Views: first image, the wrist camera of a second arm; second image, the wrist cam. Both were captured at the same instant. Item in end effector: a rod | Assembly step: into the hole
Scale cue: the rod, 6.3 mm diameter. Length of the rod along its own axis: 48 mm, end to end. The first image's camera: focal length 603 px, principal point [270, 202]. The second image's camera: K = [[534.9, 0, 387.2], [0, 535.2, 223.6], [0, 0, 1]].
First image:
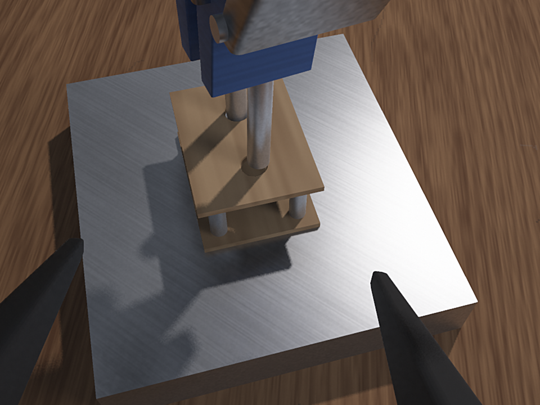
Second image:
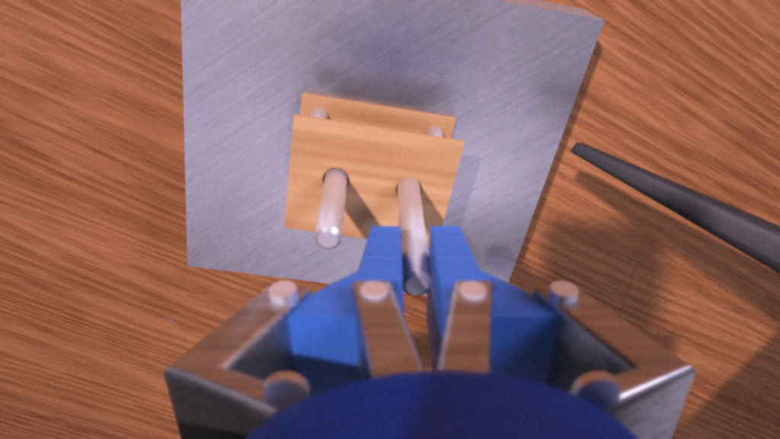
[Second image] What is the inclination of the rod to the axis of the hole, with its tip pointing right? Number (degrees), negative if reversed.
1
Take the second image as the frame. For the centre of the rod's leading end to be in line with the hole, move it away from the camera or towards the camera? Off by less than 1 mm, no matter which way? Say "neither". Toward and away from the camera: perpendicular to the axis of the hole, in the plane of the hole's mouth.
away
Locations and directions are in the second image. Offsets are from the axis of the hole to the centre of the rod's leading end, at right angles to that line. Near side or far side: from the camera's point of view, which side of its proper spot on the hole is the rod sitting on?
Near side
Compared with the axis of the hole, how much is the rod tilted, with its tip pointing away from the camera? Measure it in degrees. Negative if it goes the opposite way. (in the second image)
3
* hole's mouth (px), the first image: [253, 165]
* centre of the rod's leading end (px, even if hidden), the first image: [258, 162]
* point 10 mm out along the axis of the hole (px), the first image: [252, 141]
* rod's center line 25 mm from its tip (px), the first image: [260, 95]
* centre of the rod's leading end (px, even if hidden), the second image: [408, 186]
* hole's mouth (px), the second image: [408, 190]
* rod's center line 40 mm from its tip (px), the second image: [414, 263]
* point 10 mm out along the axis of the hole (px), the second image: [410, 208]
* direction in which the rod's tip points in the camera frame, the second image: [0.00, -0.48, 0.88]
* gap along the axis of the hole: 0 mm
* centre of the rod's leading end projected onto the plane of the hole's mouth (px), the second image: [408, 186]
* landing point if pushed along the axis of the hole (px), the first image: [258, 163]
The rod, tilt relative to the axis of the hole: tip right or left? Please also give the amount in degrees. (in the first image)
left, 2°
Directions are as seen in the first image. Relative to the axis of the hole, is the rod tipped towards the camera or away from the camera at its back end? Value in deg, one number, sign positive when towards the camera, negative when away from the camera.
-2
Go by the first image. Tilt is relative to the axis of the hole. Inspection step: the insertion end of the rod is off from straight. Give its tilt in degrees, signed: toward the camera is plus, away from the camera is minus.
2°
